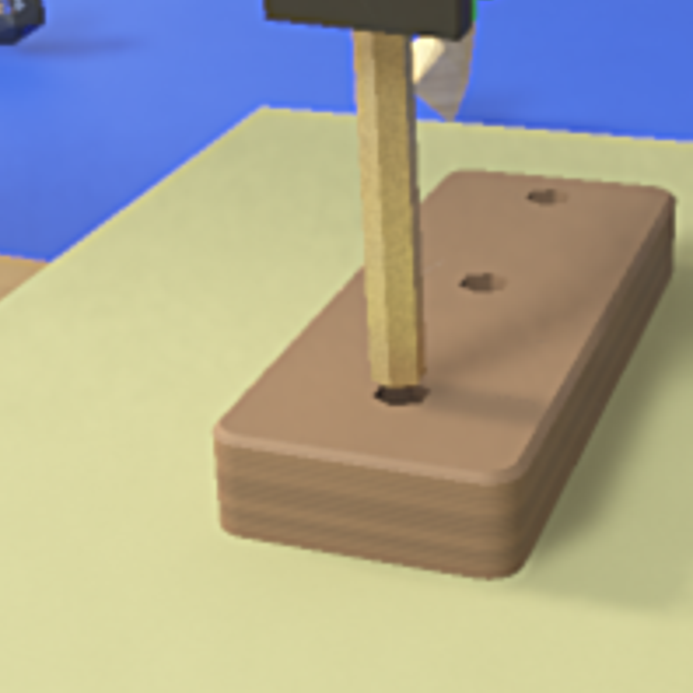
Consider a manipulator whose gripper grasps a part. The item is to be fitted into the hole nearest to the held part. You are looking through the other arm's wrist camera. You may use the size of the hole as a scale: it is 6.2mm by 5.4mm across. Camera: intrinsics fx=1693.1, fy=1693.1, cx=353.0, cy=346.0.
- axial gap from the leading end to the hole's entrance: 1.5 mm
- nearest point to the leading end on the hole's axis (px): (401, 380)
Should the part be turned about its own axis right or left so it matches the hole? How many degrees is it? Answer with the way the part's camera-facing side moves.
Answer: Hard to tell from this view: probably between 11° left and 18° right. A closer look or another angle would help.
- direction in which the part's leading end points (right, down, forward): [0.05, 0.90, 0.43]
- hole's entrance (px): (401, 393)
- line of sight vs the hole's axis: 63°
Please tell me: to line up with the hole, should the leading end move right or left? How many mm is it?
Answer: right, 0.2 mm
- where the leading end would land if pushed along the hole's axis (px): (399, 391)
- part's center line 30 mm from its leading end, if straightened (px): (391, 95)
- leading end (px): (398, 378)
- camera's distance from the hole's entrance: 17.4 cm
